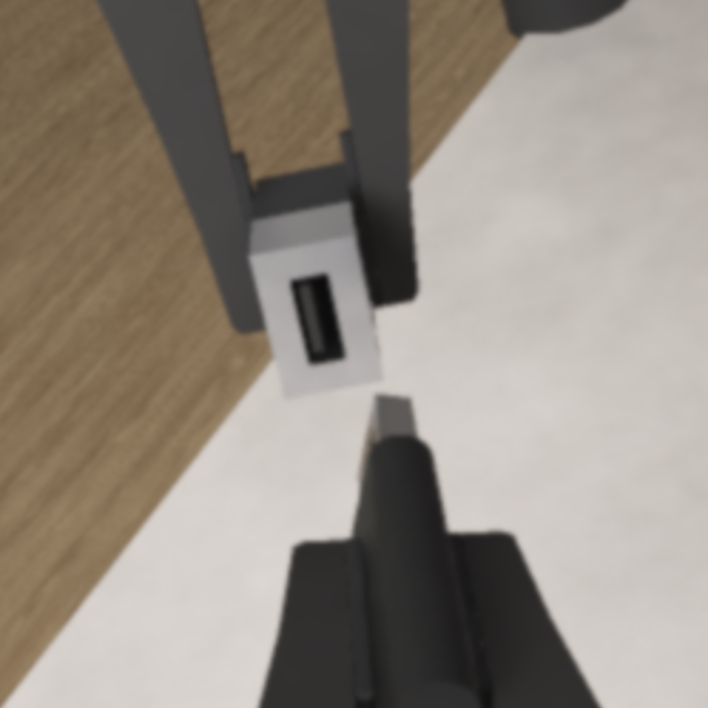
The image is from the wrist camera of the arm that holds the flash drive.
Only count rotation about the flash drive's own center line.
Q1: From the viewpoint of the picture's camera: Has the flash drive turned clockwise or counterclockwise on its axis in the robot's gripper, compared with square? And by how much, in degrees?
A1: 12° clockwise
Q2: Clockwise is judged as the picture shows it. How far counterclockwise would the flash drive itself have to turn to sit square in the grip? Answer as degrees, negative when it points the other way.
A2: 12
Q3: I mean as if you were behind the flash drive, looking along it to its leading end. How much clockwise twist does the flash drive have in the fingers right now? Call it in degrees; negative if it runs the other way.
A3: 12
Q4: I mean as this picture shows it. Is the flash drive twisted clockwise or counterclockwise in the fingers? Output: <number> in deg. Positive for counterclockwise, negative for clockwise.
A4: -12
